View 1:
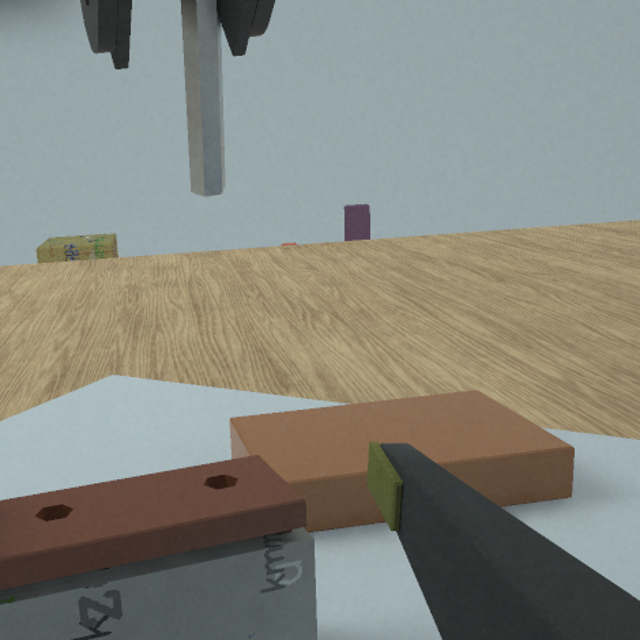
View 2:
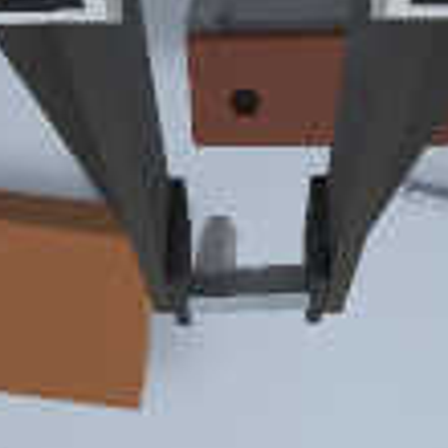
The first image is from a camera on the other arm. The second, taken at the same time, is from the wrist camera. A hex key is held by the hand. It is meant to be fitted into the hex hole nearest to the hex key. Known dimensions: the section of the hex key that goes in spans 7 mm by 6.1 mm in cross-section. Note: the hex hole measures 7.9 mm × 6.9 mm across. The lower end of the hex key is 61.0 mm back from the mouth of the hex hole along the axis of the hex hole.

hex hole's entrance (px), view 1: x=221, y=481
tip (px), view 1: x=208, y=191
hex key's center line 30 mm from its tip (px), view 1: x=201, y=25
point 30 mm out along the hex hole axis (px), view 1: x=212, y=345
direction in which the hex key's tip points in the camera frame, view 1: [0.04, 0.83, 0.56]
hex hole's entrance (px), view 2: x=244, y=103
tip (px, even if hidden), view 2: x=218, y=231
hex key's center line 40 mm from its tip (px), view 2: x=212, y=289
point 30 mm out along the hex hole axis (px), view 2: x=235, y=162
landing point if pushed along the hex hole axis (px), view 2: x=241, y=96
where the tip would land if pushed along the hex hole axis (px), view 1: x=226, y=484

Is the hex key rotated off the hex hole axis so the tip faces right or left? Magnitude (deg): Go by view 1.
left, 1 degree

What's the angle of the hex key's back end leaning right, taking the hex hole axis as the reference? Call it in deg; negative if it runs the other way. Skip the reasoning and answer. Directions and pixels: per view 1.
1

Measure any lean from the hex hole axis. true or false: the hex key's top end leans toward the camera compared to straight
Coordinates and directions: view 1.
true

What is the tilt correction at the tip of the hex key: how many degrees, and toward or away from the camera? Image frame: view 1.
19° toward the camera

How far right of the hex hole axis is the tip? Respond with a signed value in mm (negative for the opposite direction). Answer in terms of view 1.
1.2

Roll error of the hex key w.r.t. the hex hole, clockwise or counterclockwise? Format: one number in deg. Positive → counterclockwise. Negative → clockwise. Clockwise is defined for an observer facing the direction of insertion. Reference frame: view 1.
1

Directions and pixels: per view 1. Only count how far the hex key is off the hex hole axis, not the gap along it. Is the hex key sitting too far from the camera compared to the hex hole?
No

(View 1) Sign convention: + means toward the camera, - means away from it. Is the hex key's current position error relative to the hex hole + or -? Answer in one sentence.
The error is +.

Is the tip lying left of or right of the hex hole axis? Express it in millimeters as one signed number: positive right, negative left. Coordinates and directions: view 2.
-1.1

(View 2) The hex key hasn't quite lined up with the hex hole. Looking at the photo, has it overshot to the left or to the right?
It has overshot to the left.
